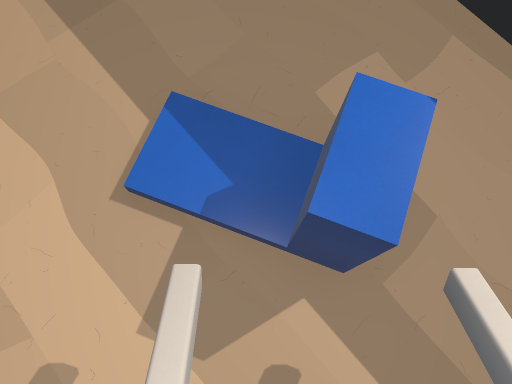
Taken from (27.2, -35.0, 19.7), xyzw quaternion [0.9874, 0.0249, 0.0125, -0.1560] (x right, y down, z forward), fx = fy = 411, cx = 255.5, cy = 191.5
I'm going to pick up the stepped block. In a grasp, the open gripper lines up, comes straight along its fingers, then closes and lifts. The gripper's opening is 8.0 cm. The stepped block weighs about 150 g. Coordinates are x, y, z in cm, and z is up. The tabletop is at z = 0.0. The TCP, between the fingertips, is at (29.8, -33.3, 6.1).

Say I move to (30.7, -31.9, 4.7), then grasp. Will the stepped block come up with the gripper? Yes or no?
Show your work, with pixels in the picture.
Open fingertips: (232, 241) and (446, 244)
Their height above the table: 4.7 cm
Way in: clear.
The fingers overlap it by 1.1 cm from their tips.
They meet a corner or a slope.
That's too steep for friction to hold.
Answer: No

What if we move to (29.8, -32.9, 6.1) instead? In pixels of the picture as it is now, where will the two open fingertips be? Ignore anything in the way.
(203, 261) and (443, 265)

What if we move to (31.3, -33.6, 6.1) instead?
(246, 286) and (489, 289)

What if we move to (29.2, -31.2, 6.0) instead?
(189, 212) and (419, 216)

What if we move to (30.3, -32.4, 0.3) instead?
(225, 269) and (395, 272)
